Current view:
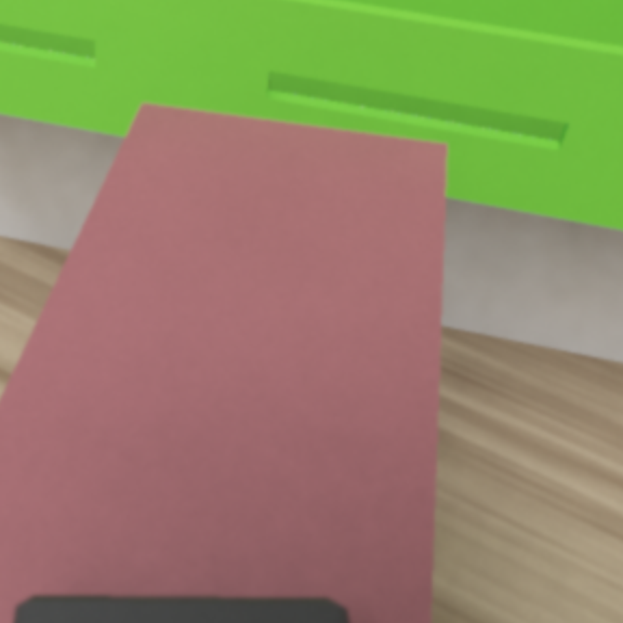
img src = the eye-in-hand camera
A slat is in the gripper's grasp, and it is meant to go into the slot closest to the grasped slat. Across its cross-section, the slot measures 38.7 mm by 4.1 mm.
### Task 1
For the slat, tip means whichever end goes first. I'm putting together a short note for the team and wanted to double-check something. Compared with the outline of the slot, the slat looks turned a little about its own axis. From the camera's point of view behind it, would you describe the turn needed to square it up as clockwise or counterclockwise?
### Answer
Clockwise

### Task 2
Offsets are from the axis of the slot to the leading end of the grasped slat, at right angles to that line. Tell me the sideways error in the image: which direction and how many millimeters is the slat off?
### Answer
Left, 14.9 mm

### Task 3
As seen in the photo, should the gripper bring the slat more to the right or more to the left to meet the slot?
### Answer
It should bring it more to the right.

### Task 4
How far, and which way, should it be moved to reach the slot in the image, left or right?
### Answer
14.9 mm right
